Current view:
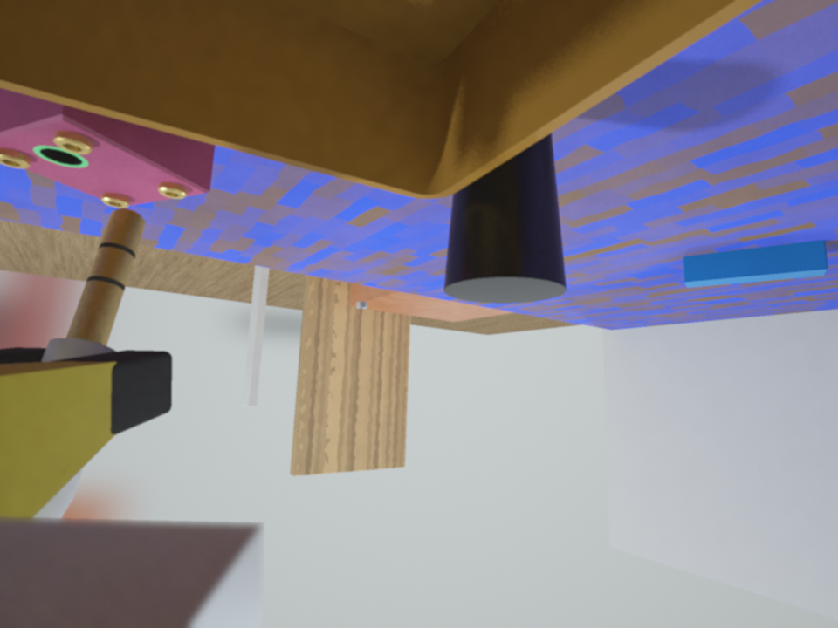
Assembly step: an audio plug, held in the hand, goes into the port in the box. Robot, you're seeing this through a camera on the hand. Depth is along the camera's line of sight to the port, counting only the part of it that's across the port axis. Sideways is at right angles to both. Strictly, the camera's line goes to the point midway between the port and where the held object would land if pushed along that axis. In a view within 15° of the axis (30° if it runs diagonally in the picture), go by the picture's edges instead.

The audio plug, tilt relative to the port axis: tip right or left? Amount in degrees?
8 degrees right
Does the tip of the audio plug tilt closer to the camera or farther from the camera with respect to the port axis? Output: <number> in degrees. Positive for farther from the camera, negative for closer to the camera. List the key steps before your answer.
If it were straight, the audio plug would be seen about 73° from end-on
It's seen about 60° from end-on
Its rear end leans 73 - 60 = 13° closer to the camera, so its tip points farther from the camera
=> 13
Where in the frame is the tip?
[130, 214]
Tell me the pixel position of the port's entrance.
[61, 157]
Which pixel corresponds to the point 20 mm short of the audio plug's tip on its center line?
[101, 299]
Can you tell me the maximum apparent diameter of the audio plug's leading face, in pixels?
25
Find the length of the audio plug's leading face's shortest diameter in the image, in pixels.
10
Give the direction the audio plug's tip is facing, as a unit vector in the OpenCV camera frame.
[0.02, -0.91, 0.41]
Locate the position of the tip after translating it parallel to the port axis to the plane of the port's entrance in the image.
[136, 169]
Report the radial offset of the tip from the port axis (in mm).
13.4
